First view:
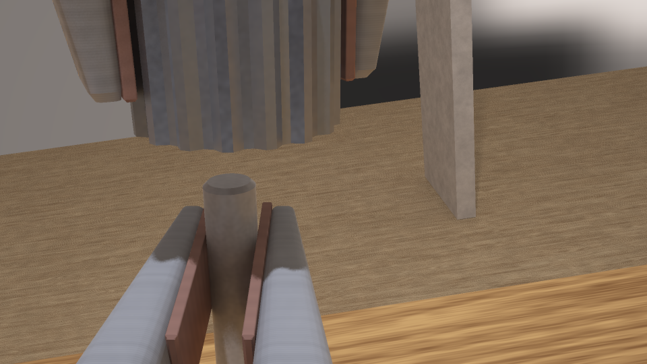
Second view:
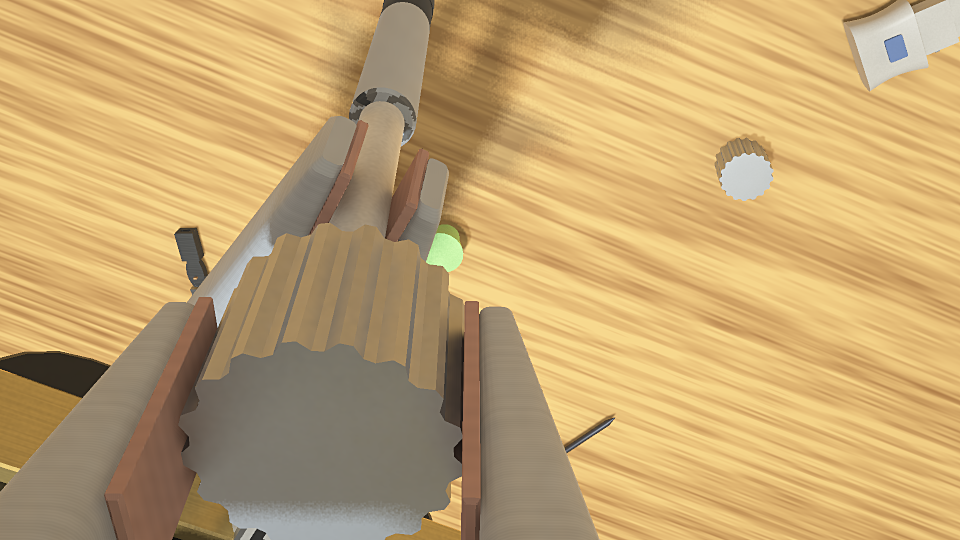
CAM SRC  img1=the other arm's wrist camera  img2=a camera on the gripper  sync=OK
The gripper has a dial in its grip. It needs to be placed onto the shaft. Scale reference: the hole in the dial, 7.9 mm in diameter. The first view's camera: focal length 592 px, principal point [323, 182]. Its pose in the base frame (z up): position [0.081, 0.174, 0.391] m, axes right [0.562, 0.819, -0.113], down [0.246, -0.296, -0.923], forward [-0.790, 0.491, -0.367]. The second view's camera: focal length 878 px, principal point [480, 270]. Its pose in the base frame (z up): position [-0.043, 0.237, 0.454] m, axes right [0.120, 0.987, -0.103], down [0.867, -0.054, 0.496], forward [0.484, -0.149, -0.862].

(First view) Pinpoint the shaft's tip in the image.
[229, 180]

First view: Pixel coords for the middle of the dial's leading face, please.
[238, 121]

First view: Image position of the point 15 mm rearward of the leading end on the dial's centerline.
[232, 5]

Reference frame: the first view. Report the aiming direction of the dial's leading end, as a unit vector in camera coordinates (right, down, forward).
[0.00, 0.94, 0.35]

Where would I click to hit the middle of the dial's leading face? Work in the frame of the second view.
[349, 325]

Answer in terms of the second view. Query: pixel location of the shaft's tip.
[349, 265]

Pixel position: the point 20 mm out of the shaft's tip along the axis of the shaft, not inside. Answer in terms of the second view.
[325, 365]

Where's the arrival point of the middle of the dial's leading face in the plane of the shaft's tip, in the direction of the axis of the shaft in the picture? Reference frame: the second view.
[358, 282]

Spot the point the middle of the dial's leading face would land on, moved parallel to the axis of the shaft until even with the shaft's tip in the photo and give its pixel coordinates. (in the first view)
[241, 185]

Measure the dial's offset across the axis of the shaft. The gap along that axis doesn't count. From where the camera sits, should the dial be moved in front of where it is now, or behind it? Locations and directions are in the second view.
in front

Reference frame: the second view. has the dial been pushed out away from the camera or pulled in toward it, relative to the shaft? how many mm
pushed out away from the camera, 2 mm

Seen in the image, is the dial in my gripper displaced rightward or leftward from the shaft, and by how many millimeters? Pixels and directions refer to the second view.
Rightward, 2 mm

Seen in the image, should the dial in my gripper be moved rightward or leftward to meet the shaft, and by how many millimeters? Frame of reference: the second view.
Leftward, 2 mm
